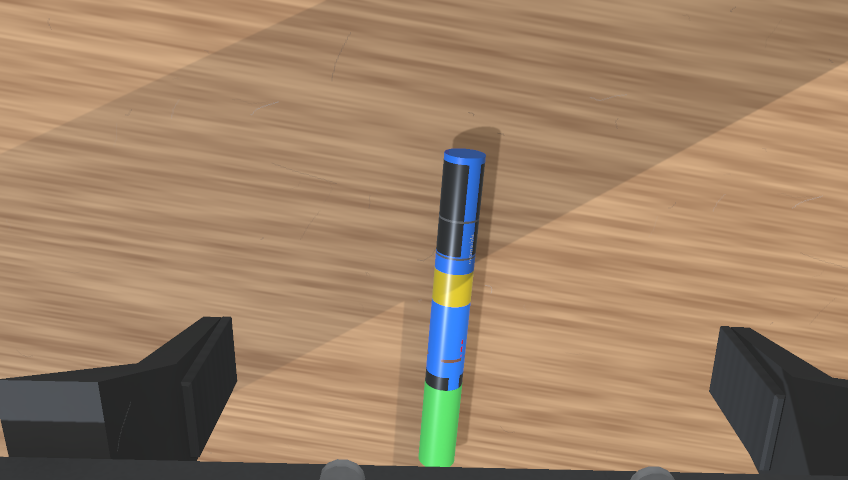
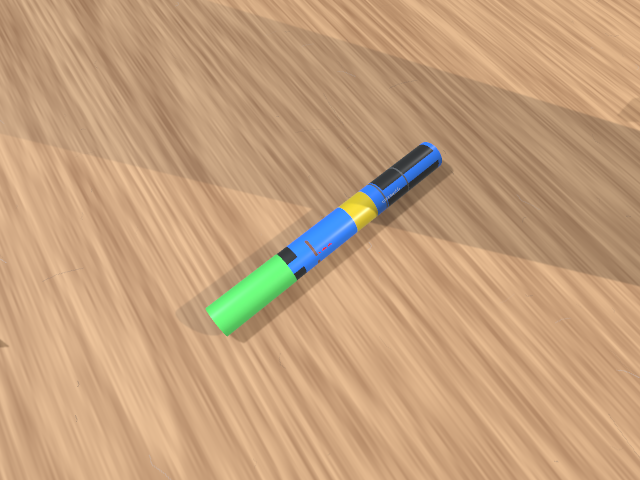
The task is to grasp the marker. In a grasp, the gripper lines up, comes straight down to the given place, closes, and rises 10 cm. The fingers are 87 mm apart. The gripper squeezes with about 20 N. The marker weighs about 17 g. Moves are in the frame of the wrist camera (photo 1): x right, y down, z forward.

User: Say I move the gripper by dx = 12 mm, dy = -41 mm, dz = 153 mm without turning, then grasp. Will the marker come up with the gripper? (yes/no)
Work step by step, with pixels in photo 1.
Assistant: Open fingertips: (367, 186) and (588, 189)
Their height above the table: 5 mm
Way in: clear.
The fingers overlap it by 12 mm from their tips.
Width at the pads: 17 mm
Once gripped, the pads press on it head-on.
Weight: about 17 g
Center of mass: (449, 318), 55 mm horizontally from the middle of where it's gripped
The pads can hold that.
Answer: yes

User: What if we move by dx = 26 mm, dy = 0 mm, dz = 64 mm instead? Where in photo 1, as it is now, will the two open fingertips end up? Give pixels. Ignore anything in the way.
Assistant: (391, 313) and (713, 319)
